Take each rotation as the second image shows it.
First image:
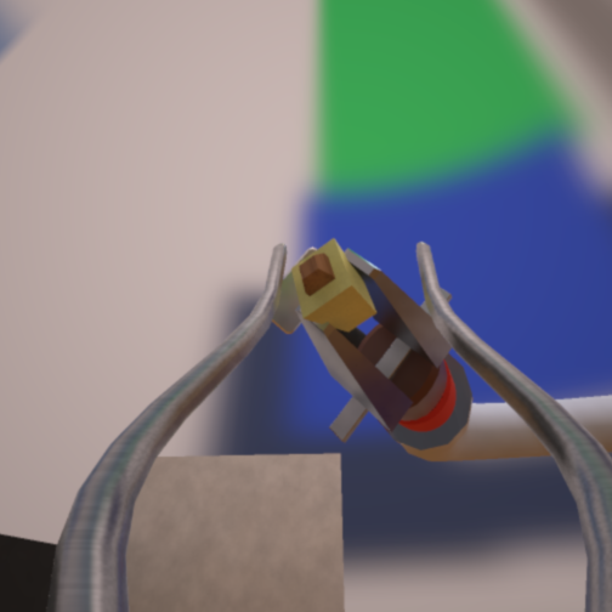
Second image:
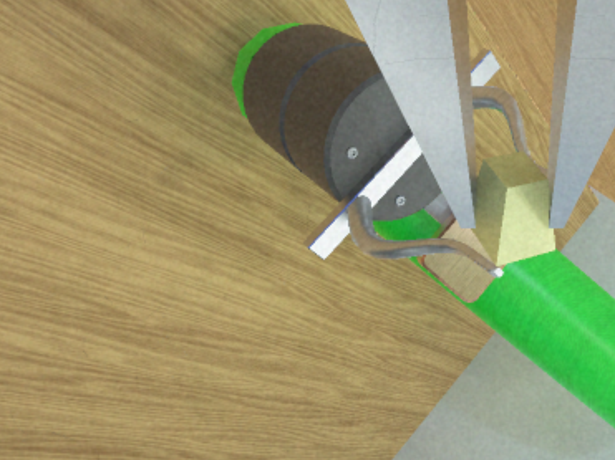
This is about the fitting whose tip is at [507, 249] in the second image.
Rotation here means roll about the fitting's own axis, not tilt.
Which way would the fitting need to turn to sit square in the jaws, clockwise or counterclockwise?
clockwise
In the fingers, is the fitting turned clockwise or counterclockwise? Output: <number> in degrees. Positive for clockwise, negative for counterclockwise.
-27
